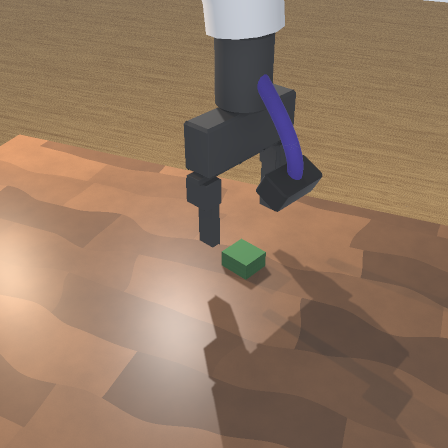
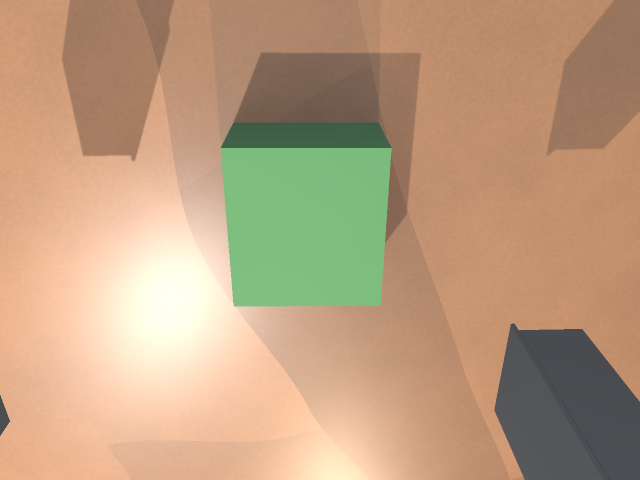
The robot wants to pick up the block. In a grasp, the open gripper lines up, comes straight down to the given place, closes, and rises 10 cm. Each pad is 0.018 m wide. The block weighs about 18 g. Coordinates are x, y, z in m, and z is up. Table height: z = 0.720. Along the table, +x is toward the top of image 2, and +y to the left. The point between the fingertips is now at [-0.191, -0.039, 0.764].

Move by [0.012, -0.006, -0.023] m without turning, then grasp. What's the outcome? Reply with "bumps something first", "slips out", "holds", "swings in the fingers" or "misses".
misses

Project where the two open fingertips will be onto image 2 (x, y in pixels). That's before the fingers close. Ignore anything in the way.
[76, 244] and [504, 237]

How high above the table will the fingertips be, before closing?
0.021 m
